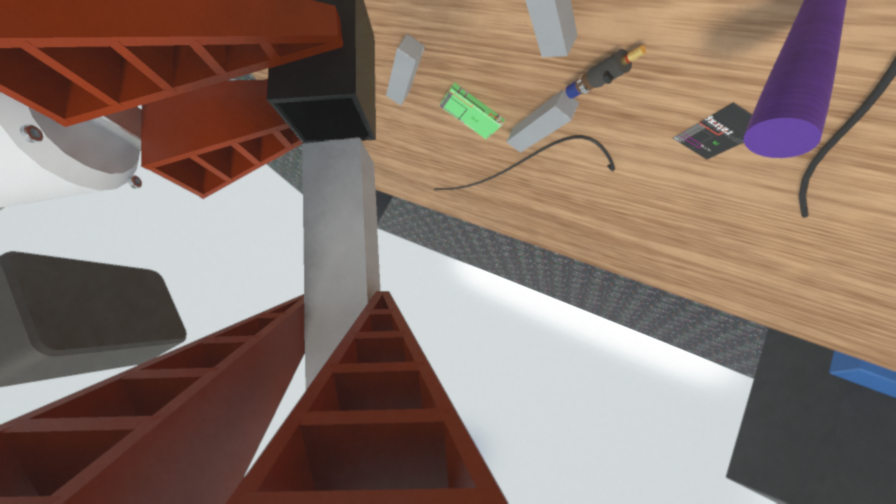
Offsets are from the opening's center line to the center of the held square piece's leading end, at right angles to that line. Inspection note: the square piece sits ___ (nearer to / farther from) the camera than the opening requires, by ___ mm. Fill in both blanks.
Farther from, 13.8 mm
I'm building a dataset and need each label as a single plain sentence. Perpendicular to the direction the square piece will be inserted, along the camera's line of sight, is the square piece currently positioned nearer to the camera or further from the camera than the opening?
It is positioned further from the camera.
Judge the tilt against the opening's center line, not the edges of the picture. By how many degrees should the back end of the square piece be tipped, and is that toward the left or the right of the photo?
2.1°, toward the left.
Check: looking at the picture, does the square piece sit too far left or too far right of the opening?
Too far right
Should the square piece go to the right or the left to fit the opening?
It should go to the left.
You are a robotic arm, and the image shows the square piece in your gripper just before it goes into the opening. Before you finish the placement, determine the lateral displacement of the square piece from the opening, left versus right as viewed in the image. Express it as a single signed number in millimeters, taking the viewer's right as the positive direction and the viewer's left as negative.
+4.5 mm
